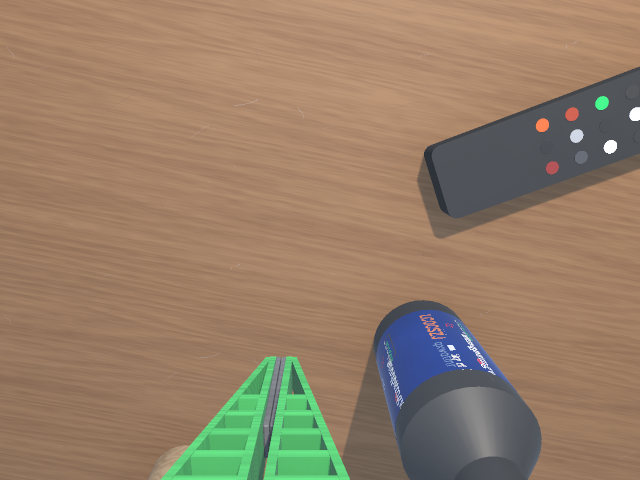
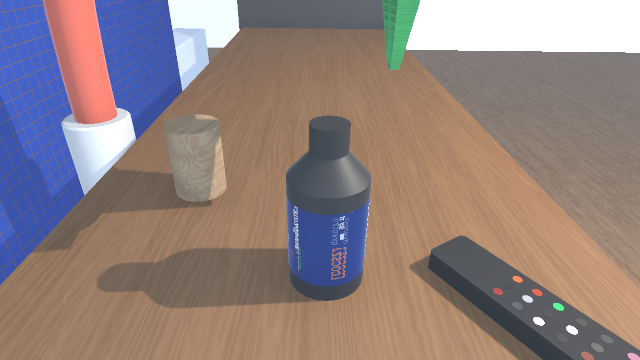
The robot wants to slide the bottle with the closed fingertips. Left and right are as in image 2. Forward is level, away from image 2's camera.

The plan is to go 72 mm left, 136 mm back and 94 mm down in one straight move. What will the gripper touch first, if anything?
The bottle
